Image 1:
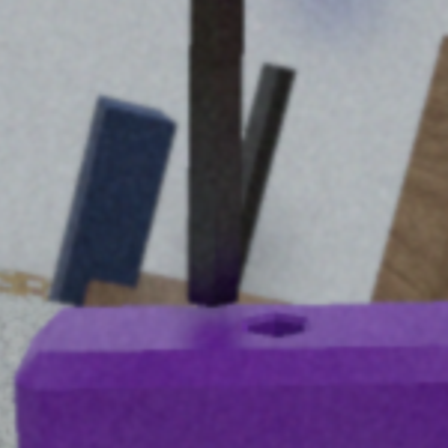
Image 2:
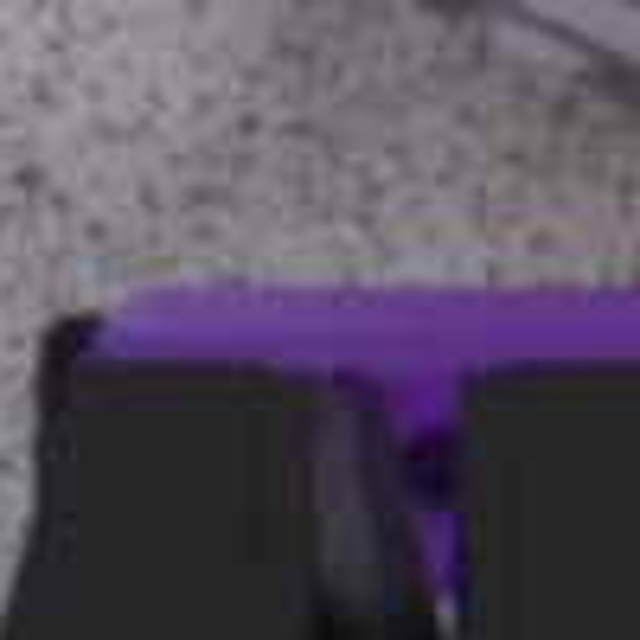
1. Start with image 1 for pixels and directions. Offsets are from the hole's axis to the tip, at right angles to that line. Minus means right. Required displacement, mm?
-6.0 mm
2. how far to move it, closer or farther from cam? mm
closer, 4.0 mm
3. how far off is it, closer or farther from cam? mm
farther, 4.0 mm
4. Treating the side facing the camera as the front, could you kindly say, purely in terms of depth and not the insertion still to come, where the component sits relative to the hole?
Behind it
